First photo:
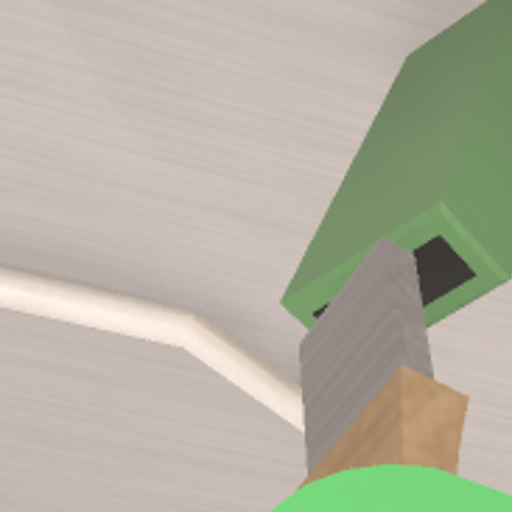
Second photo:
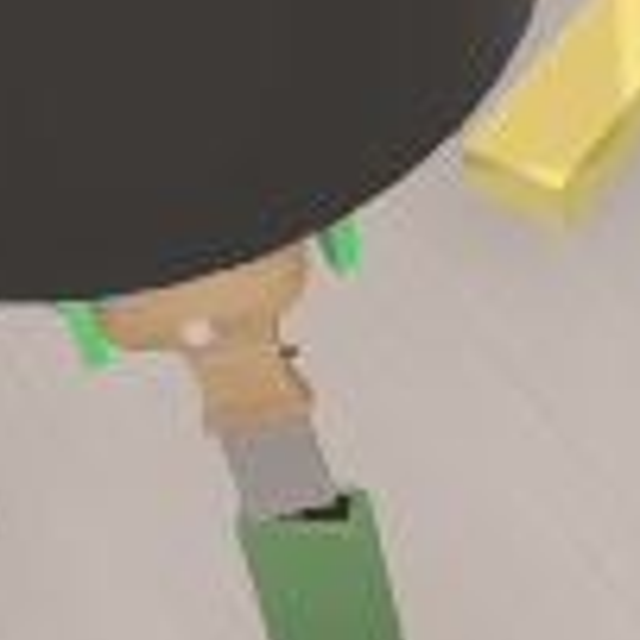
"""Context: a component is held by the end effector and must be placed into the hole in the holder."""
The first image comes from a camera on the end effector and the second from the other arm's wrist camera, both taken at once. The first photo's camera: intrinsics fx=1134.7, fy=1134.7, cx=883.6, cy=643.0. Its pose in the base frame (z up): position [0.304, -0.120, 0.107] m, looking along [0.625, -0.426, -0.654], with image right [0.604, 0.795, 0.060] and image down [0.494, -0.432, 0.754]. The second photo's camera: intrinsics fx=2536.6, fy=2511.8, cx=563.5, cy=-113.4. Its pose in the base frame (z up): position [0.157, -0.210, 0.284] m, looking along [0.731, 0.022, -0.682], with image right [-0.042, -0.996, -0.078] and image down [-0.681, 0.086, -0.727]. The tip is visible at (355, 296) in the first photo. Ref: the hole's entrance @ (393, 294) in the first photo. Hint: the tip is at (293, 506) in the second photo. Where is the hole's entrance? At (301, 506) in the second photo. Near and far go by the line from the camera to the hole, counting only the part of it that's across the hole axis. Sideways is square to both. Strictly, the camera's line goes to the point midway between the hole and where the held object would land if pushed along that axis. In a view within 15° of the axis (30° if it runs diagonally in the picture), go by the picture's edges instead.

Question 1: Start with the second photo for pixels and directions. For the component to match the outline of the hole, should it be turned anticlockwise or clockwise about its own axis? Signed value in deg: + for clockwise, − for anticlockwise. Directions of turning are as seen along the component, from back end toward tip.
13.4

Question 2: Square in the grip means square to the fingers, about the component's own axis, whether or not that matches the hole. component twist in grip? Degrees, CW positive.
+17.5°

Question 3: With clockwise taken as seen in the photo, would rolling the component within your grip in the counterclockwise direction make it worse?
No

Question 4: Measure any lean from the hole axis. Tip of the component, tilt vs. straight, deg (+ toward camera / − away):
16.0°

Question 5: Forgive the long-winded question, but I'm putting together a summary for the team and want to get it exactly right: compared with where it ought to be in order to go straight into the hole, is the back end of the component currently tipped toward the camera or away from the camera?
Away

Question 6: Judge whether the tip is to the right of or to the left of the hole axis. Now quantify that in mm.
Left, 0.9 mm

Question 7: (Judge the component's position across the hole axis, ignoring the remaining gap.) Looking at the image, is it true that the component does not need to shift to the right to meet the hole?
No

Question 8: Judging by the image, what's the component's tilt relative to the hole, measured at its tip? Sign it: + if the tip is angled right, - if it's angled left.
3.9°

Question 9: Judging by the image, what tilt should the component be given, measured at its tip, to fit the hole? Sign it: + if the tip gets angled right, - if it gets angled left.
-3.9°

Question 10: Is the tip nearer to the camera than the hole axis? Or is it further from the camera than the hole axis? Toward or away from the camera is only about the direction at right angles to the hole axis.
Nearer

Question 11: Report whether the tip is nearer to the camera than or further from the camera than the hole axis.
Nearer

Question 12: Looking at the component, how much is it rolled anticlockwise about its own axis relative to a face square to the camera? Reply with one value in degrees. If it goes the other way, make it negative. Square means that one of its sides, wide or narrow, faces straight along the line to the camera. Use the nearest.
-14.1
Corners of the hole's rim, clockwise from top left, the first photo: (311, 313), (439, 234), (477, 275), (351, 350)
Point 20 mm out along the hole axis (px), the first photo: (311, 499)
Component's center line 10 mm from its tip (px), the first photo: (367, 405)
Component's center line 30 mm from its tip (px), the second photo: (216, 299)
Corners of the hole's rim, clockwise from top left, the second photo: (255, 491), (352, 496), (347, 521), (249, 516)
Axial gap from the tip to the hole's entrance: 3.3 mm
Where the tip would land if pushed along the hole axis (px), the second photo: (297, 523)
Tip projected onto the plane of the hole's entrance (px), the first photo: (367, 268)

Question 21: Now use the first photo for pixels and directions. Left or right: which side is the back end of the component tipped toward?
Right

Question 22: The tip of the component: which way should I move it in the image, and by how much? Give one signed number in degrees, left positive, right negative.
-16.1°
